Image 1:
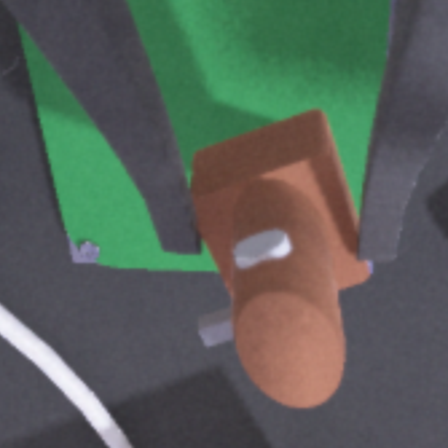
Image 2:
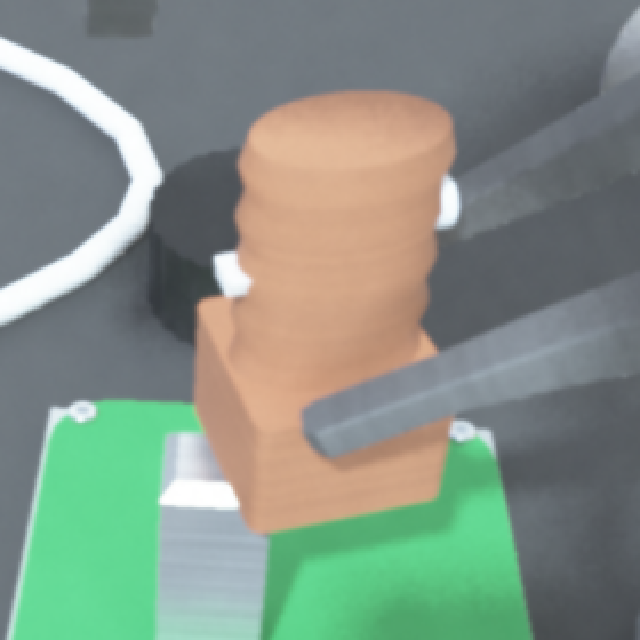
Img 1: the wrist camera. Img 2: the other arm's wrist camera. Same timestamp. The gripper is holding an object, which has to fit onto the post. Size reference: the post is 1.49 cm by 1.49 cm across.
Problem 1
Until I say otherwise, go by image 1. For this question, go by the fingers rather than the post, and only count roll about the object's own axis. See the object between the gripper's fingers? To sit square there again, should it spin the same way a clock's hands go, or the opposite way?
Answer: It should spin the same way as a clock's hands, by 19°.
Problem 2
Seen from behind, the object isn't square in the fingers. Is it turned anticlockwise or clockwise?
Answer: anticlockwise
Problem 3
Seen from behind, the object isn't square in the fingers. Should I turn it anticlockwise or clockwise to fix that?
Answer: clockwise
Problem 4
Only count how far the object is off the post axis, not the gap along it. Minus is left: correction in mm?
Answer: 2.5 mm
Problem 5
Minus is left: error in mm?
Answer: -2.5 mm
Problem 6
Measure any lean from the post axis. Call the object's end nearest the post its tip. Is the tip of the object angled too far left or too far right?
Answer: Too far left
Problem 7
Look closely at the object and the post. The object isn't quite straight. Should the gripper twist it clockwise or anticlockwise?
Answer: clockwise
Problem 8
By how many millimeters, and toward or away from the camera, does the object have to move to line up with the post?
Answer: 12.4 mm away from the camera.
